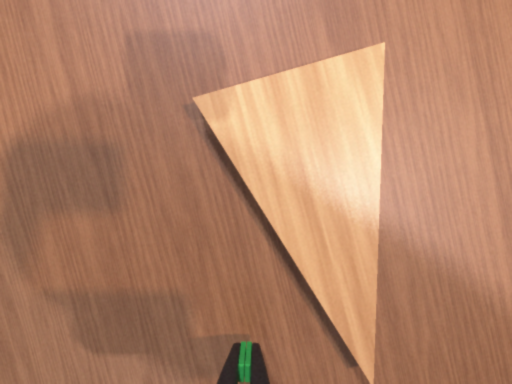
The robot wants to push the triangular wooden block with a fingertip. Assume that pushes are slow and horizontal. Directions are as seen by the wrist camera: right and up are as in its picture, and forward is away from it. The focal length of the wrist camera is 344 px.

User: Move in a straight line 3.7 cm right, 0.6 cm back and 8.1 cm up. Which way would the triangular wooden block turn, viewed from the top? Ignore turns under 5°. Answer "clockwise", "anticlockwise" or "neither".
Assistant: anticlockwise

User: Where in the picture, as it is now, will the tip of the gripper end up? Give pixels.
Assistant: (344, 141)

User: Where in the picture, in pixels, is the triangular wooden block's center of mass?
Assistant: (314, 179)

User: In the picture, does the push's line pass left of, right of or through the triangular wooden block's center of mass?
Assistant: Right of it

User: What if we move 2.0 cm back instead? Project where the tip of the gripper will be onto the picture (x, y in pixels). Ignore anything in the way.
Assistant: (244, 375)
